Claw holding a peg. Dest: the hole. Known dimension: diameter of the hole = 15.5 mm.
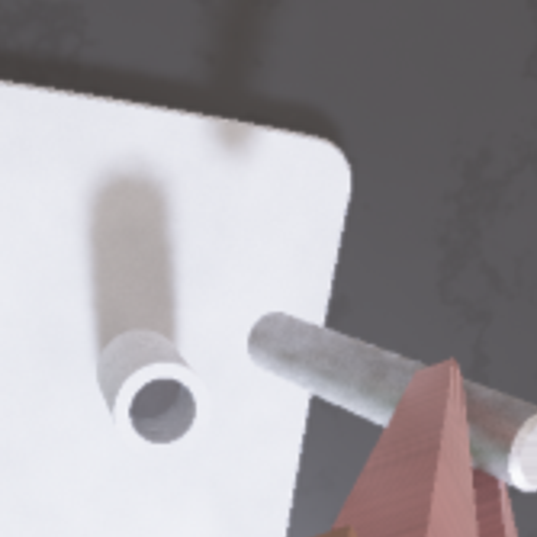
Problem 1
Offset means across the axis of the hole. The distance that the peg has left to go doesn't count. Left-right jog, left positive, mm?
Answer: 25.6 mm
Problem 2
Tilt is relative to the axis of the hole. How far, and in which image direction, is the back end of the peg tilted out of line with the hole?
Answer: 15° to the right
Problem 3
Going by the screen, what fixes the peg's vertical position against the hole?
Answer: Bring it lower
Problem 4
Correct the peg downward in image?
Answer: Yes
